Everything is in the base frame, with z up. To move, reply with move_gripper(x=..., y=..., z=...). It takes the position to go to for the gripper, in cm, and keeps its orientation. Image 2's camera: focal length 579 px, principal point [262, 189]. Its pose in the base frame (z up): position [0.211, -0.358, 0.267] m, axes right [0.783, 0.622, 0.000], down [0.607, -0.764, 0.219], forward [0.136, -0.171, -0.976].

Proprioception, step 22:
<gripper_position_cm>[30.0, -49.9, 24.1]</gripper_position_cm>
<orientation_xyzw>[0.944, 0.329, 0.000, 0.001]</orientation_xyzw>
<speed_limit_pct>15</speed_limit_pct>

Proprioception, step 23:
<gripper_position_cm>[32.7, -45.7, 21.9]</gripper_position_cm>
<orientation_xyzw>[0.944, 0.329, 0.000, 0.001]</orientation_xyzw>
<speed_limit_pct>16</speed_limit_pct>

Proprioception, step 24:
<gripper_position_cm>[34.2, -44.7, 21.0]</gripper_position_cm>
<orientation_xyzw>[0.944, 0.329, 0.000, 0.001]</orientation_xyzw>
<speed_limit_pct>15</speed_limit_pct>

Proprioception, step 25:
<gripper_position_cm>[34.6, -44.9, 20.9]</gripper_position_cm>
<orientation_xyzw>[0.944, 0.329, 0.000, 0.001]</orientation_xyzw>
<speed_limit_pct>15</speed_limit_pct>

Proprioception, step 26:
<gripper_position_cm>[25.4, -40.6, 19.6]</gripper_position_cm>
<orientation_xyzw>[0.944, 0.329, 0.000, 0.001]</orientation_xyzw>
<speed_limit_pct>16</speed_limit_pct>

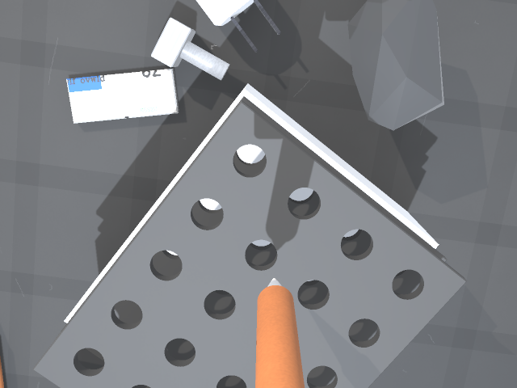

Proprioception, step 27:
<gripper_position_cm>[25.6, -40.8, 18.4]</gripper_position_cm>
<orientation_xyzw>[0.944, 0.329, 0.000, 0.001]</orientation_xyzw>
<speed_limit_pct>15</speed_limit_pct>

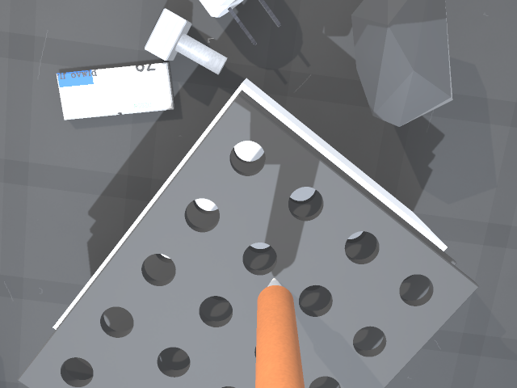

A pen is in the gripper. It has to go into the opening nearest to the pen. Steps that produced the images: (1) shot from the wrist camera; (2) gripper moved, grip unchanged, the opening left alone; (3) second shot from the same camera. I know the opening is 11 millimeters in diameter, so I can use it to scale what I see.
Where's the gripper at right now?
[25.6, -40.8, 18.4]
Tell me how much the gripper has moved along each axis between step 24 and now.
[-8.6, 3.9, -2.6]
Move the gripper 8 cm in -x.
move_gripper(x=17.6, y=-40.8, z=18.4)
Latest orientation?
[0.944, 0.329, 0.000, 0.001]
